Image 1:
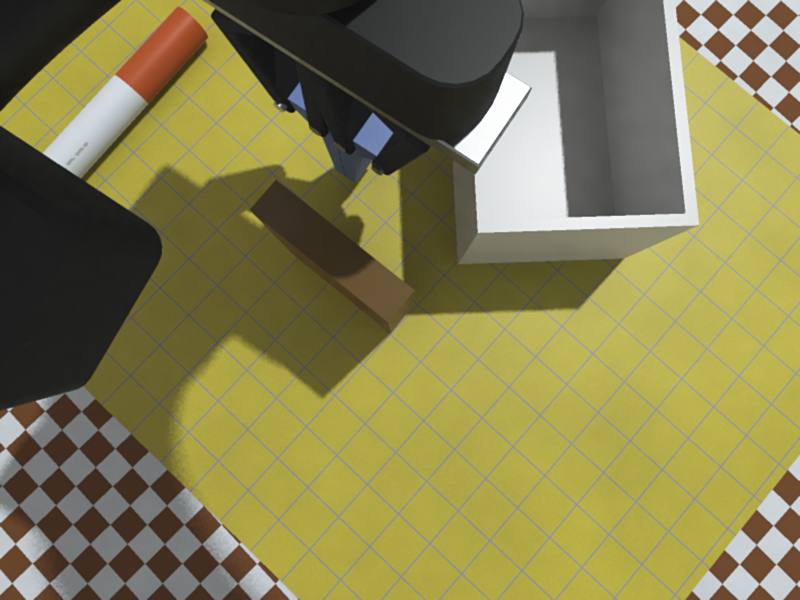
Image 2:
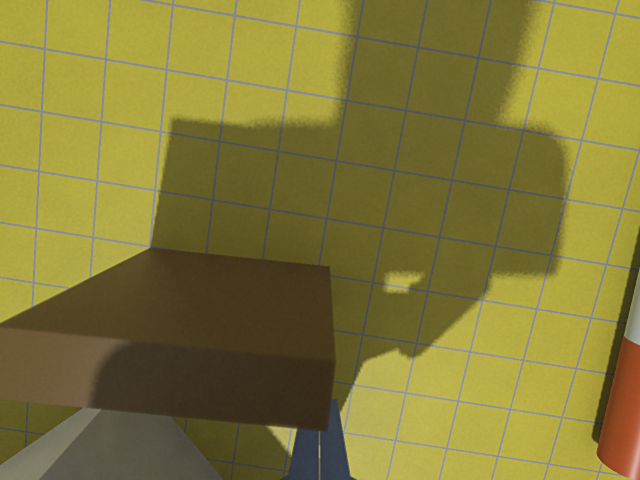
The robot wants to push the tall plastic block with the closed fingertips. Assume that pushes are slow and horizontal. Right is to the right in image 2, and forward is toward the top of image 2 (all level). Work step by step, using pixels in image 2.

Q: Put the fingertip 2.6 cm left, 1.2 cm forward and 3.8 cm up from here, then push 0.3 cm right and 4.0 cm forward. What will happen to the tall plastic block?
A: Center of mass: (212, 312)
Path: (196, 473) to (201, 296)
The push is 4.6 cm up, and the edge of the base is 0.6 cm past the center of mass.
Tipping takes table friction over about 0.1, and most tables have more.
Answer: It starts to tip over.
